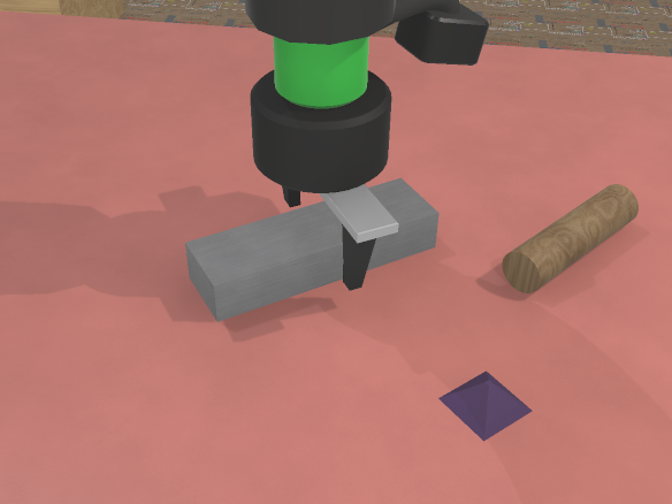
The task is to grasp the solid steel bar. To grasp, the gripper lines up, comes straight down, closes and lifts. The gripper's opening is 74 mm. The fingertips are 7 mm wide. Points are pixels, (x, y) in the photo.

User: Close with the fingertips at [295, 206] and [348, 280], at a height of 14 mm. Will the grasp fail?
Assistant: No.
